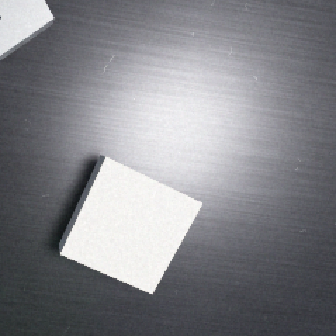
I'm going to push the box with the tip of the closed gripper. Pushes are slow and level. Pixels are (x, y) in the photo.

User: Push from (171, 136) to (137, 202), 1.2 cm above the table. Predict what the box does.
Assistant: It slides along with almost no turn.
